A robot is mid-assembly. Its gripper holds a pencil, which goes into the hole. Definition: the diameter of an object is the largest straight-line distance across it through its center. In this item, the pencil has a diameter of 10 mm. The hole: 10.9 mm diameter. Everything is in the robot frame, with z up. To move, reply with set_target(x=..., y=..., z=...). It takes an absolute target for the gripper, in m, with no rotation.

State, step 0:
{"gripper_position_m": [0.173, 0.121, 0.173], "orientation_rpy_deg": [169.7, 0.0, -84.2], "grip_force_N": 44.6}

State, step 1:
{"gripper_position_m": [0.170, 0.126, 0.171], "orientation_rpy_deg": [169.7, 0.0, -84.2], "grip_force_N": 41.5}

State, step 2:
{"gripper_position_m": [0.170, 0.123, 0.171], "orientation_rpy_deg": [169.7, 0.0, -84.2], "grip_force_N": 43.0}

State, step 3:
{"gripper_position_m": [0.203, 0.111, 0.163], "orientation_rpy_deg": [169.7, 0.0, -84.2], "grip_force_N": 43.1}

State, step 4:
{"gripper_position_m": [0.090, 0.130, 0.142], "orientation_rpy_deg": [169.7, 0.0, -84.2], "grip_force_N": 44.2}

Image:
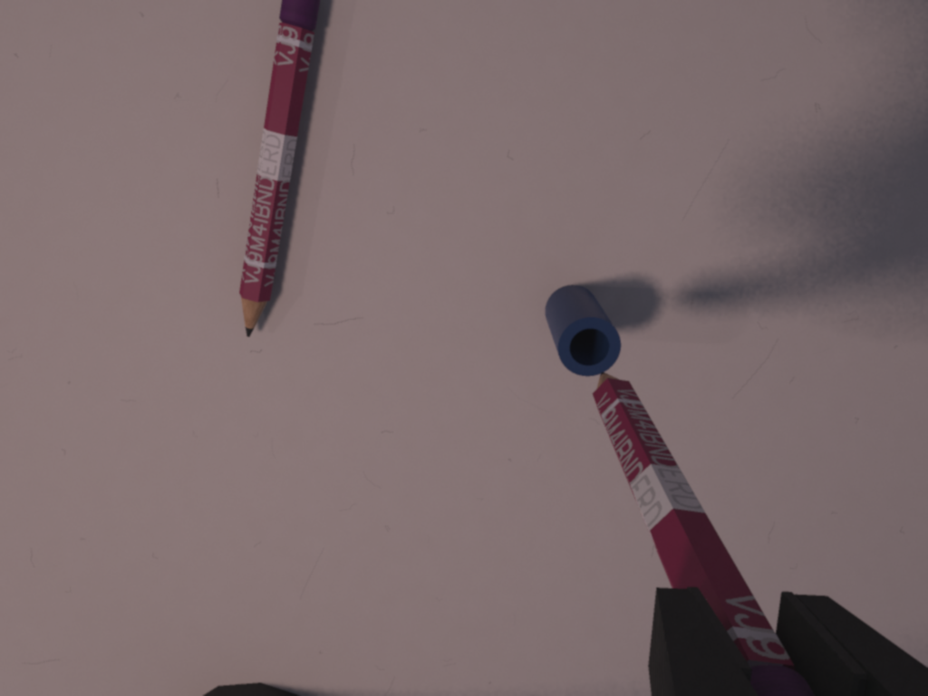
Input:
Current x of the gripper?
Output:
0.090 m
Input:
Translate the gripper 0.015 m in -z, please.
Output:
set_target(x=0.090, y=0.130, z=0.127)
